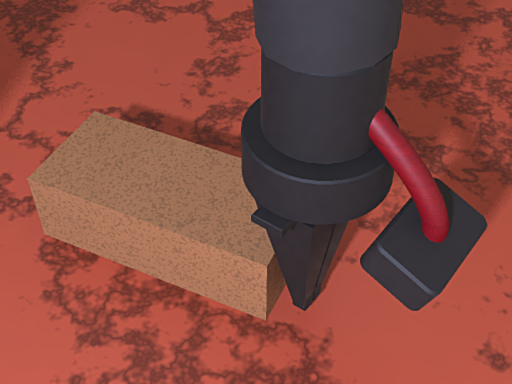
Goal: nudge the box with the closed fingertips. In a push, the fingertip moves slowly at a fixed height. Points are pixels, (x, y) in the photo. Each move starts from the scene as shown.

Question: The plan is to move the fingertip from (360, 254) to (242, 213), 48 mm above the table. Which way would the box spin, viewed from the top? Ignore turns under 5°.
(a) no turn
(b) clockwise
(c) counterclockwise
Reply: a

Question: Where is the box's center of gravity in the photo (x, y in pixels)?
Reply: (174, 209)

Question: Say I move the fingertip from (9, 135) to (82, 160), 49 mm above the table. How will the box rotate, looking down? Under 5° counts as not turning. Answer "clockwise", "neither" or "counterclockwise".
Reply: neither

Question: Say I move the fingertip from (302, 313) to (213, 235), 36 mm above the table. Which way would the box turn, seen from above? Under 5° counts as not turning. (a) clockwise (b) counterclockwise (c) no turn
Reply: c

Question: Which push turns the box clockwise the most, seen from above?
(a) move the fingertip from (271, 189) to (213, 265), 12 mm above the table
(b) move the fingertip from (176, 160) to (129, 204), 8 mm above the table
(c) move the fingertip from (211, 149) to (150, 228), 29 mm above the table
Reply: (a)
